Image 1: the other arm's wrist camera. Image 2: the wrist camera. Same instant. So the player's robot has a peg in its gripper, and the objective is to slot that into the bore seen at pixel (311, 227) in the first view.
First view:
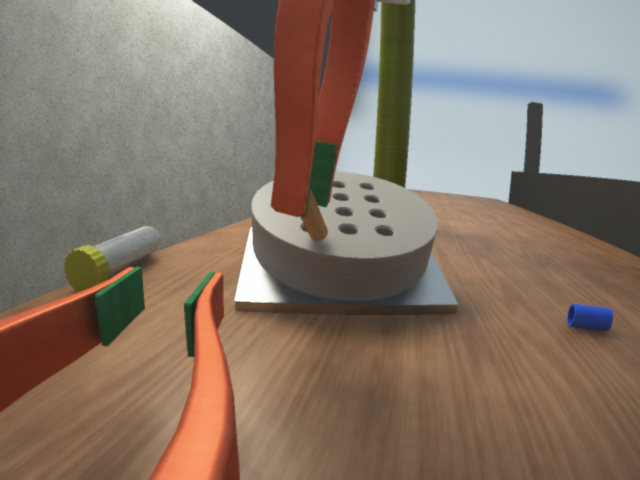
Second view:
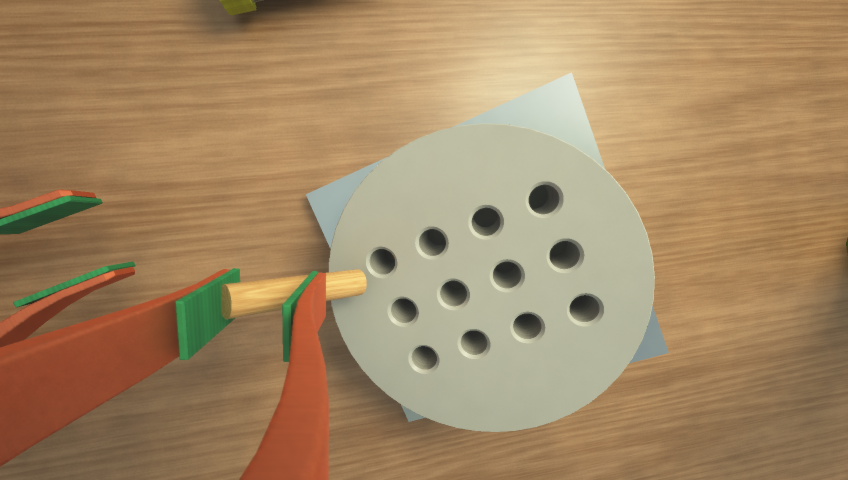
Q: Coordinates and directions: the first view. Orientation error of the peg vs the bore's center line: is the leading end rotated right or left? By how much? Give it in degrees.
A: 16° right
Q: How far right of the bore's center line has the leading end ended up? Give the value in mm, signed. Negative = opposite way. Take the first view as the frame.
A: 4.7
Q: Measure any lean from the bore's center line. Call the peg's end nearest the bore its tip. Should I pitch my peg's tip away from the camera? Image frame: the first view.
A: No.
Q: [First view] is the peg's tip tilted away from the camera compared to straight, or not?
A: yes
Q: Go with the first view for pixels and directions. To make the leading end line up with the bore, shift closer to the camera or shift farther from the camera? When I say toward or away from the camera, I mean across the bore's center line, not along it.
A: Farther
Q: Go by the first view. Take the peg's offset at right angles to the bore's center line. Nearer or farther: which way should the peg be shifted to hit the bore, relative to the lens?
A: Farther
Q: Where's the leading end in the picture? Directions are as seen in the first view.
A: (318, 232)
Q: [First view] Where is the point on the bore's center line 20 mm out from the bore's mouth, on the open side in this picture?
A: (313, 197)
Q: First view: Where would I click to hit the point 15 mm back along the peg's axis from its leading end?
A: (312, 218)
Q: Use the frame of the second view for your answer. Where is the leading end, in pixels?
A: (358, 282)
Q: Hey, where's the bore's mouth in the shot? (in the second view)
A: (381, 262)
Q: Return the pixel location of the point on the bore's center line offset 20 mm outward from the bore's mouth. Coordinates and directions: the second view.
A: (365, 276)
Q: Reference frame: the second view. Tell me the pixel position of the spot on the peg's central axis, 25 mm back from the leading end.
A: (302, 290)
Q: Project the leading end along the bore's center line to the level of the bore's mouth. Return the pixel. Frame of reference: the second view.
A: (360, 279)
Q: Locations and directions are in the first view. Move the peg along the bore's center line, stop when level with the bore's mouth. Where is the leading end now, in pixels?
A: (318, 237)
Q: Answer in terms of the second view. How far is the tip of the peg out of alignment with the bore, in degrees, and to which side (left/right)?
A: 33 degrees, right
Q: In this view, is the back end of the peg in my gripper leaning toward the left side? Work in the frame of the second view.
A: Yes
